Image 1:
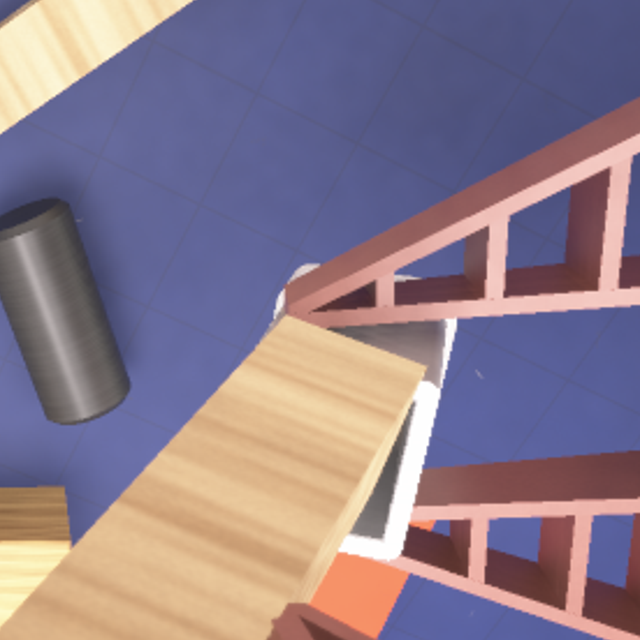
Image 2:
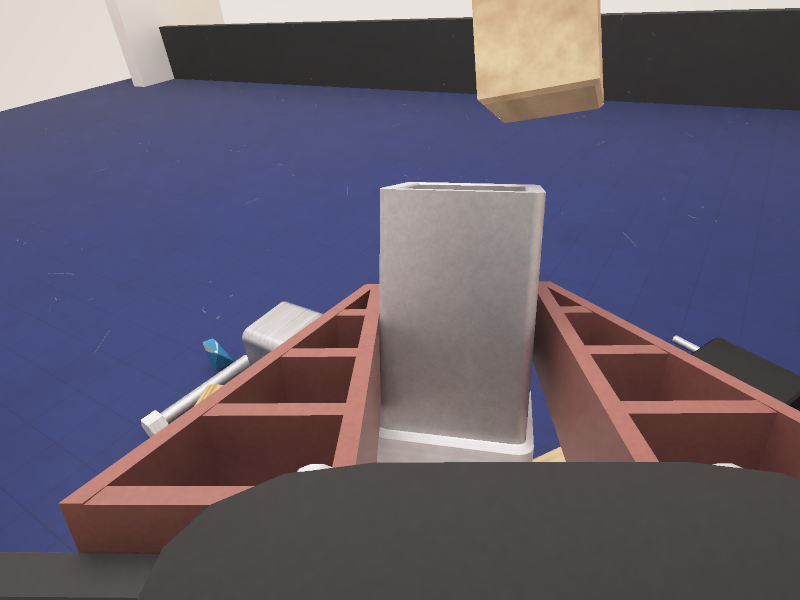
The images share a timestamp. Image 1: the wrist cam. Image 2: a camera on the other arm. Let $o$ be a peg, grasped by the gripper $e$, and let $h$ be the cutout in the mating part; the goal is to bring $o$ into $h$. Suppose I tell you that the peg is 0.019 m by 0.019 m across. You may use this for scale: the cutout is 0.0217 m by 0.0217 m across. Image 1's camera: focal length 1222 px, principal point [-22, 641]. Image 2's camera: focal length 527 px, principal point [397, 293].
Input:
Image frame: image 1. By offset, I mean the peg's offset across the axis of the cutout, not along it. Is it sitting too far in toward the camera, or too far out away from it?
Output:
Too far in toward the camera
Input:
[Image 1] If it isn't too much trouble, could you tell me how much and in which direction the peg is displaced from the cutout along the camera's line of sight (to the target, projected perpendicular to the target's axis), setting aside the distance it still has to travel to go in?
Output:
13 mm toward the camera
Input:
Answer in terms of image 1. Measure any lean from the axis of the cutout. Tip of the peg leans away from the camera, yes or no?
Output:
No
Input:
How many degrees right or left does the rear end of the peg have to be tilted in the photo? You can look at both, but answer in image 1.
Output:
7° right.
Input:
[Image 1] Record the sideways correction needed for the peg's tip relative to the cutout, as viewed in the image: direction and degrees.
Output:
Left, 7°
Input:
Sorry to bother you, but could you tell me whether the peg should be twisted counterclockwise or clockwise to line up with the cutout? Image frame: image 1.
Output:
Counterclockwise
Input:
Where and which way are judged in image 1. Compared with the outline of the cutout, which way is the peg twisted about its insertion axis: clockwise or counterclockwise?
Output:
It's twisted clockwise.
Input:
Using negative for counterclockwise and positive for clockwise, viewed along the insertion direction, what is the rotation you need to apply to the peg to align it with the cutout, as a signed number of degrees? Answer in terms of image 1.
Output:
-10°
